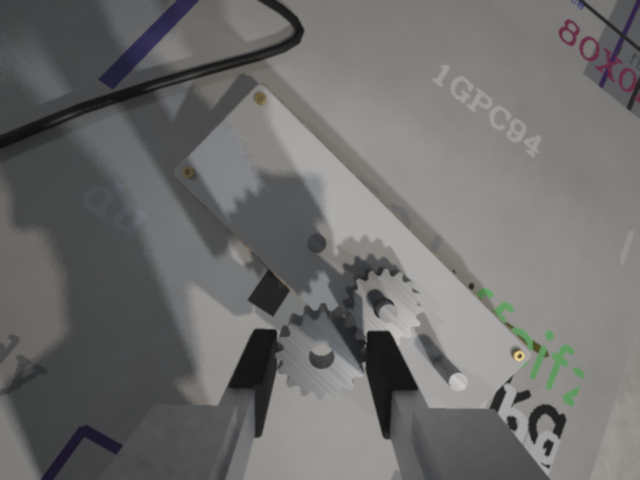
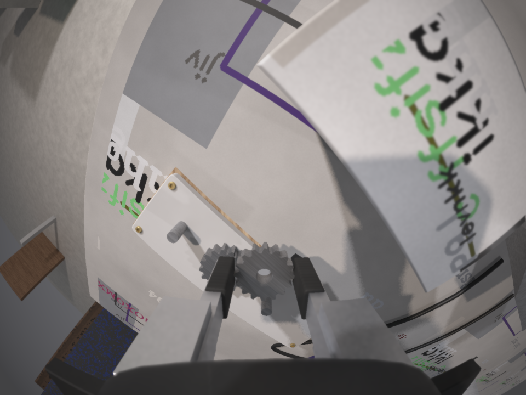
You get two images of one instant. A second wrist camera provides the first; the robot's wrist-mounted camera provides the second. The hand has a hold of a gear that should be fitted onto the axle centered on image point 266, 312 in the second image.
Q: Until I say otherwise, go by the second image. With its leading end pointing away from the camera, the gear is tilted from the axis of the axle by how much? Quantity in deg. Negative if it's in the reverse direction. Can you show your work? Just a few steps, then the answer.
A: Leading end at [264, 268]
10 mm back along its center line: [264, 277]
If it were straight, that would be at [263, 278]
The difference has a component of 1.7 px toward the camera
At about 1.54 px/mm, that's 1.7 / 1.54 = 1.1 mm
Its tail end leans asin(1.1 / 10) = 6° that way, so its leading end points away from the camera
Final answer: +6

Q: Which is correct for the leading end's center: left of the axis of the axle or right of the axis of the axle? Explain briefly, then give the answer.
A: Leading end at [264, 268], axle at [266, 312]
Gap along the axis ≈ 3.0 mm
Pushed straight on, it lands at [264, 265]
Its miss has a component of 2.7 px left
Scale that way ≈ 1.64 px/mm
Offset = 2.7 / 1.64 = 1.6 mm
Final answer: Left

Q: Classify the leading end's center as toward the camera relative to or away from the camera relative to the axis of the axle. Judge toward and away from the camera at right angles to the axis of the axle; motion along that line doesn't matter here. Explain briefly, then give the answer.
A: Leading end at [264, 268], axle at [266, 312]
Gap along the axis ≈ 3.0 mm
Pushed straight on, it lands at [264, 265]
Its miss has a component of 46.3 px toward the camera
Scale that way ≈ 1.25 px/mm
Offset = 46.3 / 1.25 = 37.0 mm
Final answer: Toward
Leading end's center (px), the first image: [321, 344]
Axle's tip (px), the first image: [316, 243]
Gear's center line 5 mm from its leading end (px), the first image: [321, 351]
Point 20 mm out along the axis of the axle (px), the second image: [266, 334]
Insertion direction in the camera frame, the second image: [0.01, -0.27, 0.96]
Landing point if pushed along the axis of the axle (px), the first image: [321, 341]
